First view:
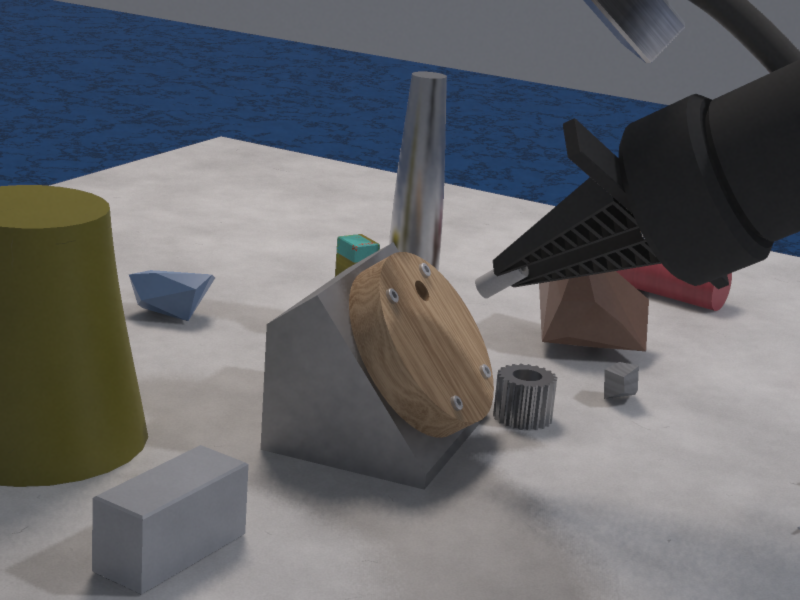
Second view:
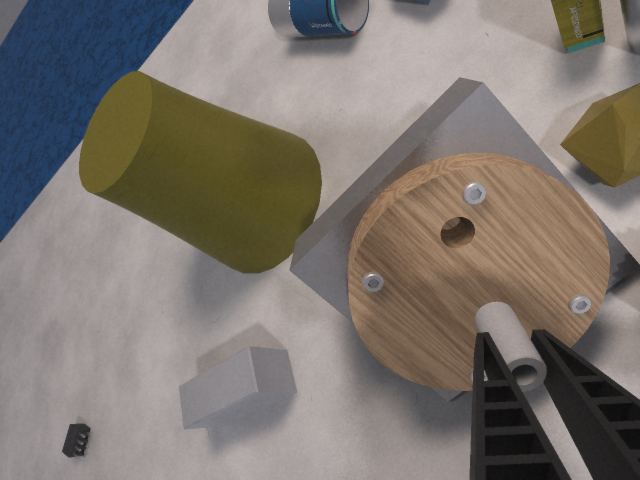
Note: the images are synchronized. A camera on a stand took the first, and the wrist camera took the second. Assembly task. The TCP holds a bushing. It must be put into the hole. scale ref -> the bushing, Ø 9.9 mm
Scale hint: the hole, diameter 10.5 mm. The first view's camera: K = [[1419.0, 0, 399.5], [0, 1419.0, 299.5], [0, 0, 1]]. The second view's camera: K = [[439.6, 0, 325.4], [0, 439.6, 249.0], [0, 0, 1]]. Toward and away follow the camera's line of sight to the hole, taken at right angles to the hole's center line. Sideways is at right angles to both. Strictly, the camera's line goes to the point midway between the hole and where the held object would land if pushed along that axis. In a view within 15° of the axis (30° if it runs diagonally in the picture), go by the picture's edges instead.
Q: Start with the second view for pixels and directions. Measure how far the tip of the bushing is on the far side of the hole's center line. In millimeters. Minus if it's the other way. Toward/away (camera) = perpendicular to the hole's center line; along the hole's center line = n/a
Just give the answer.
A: 12.3
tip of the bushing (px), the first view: (482, 288)
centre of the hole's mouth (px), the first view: (422, 290)
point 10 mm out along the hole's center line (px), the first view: (439, 281)
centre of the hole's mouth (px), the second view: (457, 232)
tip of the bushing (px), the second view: (494, 318)
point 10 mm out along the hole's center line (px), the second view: (466, 245)
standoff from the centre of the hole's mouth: 28.6 mm
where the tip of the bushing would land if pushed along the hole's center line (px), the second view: (465, 268)
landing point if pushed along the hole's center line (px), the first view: (430, 316)
